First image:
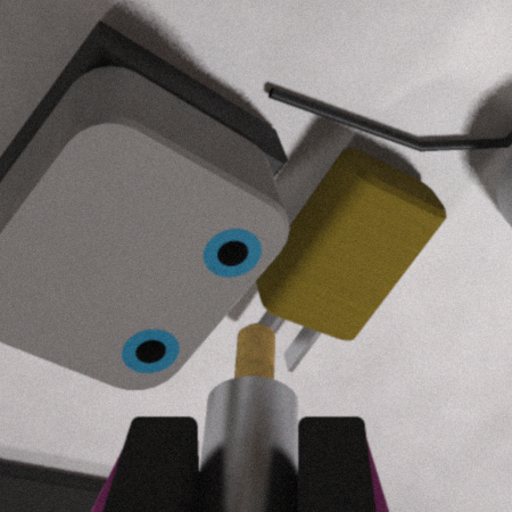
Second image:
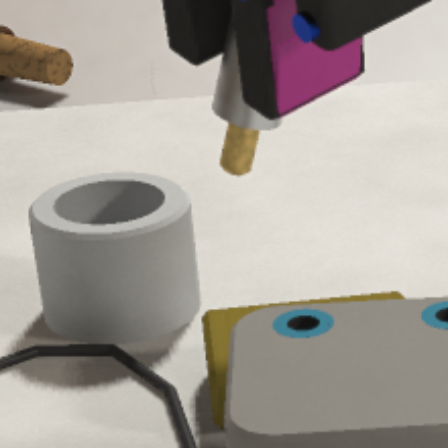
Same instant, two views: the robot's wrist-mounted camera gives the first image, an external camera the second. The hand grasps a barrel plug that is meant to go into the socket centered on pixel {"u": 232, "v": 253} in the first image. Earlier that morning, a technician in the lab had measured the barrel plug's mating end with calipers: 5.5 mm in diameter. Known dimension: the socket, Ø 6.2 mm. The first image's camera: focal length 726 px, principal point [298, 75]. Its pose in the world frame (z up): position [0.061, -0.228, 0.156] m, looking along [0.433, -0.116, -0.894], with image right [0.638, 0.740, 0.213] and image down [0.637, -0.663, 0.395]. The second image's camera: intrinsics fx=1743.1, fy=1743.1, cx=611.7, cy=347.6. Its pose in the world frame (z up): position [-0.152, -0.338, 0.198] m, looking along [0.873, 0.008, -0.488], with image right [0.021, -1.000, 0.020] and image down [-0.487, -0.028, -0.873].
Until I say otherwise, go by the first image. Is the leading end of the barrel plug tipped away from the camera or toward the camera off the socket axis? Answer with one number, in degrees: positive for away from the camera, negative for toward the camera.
-9

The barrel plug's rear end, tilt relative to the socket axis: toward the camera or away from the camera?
away

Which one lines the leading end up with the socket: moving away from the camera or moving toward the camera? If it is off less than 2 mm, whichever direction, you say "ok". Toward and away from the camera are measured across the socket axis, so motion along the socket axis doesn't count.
away

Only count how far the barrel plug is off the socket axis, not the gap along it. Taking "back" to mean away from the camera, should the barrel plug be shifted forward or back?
back

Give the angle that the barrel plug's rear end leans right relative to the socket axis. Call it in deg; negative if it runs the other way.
-14

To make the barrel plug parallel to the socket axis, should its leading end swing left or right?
left
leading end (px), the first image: [256, 331]
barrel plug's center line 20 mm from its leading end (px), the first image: [249, 471]
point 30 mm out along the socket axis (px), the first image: [257, 369]
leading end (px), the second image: [234, 170]
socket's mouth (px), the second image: [303, 323]
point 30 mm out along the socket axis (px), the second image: [292, 176]
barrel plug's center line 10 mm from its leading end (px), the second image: [246, 118]
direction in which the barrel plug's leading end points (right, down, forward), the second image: [-0.30, 0.83, 0.47]
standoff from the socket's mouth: 35.5 mm
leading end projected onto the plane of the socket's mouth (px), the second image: [250, 348]
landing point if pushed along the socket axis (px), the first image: [226, 198]

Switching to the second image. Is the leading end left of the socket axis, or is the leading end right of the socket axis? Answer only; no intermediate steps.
left

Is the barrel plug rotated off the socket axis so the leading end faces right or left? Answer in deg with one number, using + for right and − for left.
-16
